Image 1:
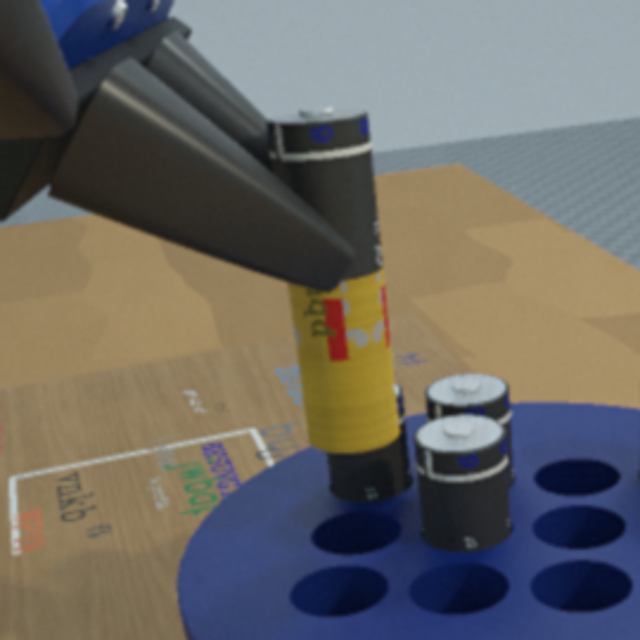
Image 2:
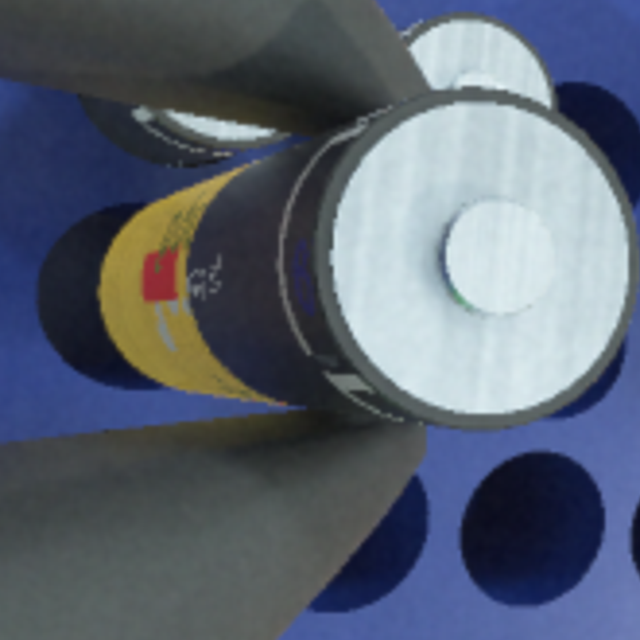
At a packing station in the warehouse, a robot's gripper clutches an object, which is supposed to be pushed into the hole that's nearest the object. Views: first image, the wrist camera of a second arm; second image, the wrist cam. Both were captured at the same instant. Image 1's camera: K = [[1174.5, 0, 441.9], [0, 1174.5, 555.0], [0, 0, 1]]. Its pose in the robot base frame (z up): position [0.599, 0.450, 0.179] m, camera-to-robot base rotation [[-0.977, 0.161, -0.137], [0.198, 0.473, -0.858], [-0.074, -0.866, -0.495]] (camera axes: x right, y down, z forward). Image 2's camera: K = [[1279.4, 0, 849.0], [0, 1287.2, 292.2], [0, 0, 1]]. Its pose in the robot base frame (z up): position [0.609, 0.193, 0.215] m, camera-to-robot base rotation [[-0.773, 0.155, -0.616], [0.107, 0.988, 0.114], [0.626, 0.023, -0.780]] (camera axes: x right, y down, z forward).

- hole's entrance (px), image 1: [356, 532]
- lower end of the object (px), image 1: [353, 437]
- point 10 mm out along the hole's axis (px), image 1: [351, 495]
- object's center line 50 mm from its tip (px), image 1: [328, 215]
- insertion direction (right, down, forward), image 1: [0.07, 0.87, 0.49]
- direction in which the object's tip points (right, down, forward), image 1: [0.07, 0.89, 0.45]
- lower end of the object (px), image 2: [214, 291]
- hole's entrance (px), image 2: [146, 296]
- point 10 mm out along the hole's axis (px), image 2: [164, 298]
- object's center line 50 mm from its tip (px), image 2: [379, 271]
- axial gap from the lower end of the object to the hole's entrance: 24.3 mm
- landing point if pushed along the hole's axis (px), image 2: [165, 287]
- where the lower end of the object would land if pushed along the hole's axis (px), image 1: [365, 529]
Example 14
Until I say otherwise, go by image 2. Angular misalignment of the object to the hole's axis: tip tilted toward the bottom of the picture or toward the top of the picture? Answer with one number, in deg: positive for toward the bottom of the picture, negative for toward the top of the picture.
2.9
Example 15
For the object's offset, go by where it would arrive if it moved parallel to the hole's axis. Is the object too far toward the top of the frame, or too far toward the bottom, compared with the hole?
Too far toward the top
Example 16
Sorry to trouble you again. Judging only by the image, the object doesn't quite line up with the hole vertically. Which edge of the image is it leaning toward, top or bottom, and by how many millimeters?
Top, 1.1 mm
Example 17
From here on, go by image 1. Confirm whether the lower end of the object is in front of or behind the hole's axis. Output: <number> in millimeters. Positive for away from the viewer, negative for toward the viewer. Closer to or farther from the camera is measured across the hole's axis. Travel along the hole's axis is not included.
1.0
